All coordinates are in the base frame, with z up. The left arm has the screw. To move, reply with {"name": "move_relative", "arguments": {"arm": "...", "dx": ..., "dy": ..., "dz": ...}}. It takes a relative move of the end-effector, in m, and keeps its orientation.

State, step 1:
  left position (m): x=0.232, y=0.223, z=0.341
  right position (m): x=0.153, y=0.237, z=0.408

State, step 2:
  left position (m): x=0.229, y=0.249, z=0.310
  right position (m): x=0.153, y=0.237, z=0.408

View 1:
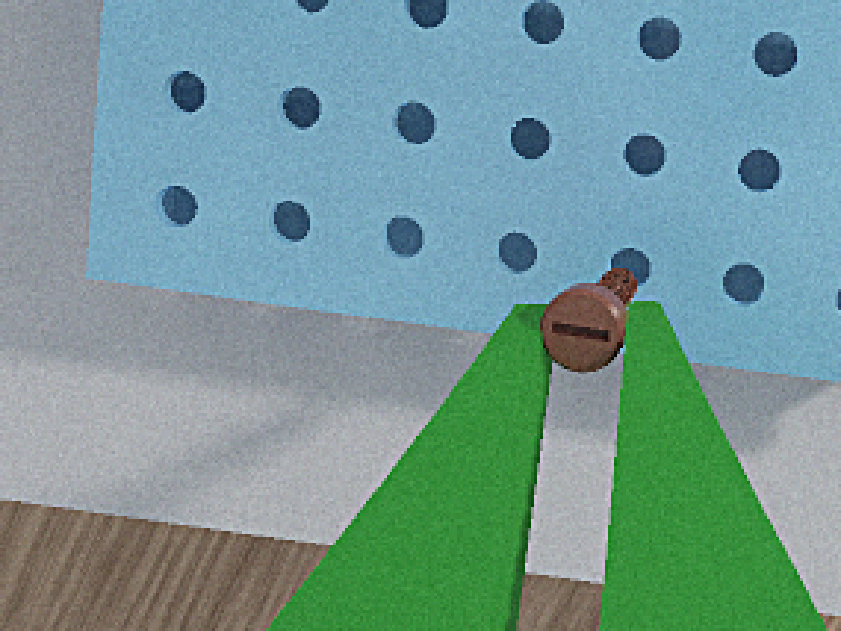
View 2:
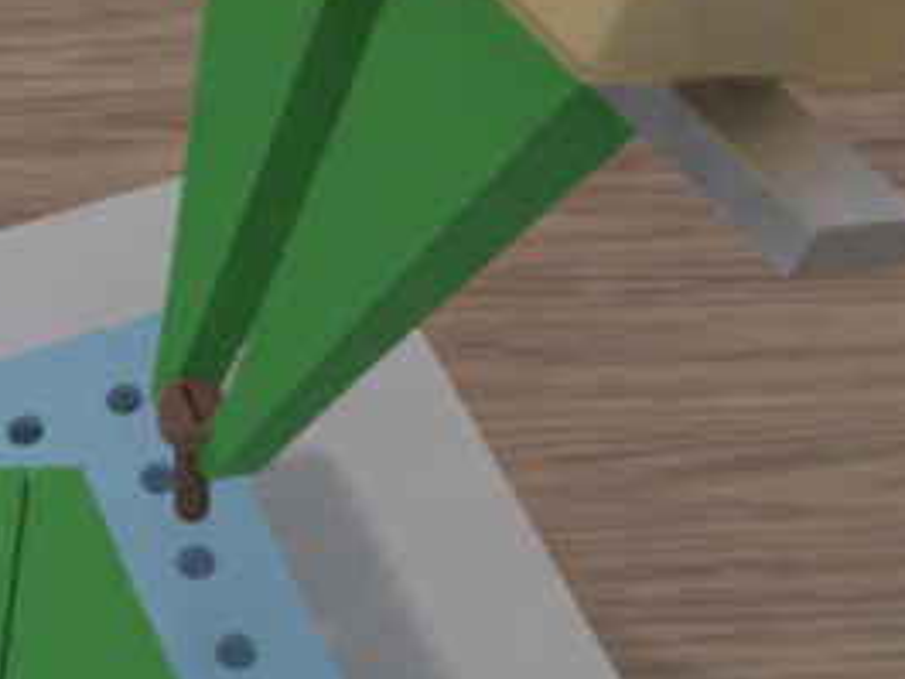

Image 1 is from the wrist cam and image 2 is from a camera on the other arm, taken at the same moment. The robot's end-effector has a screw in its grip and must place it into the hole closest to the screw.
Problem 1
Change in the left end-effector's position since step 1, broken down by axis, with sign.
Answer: x=-0.003, y=0.026, z=-0.031
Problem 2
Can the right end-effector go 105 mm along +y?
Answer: {"name": "move_relative", "arguments": {"arm": "right", "dx": 0.000, "dy": 0.105, "dz": 0.000}}
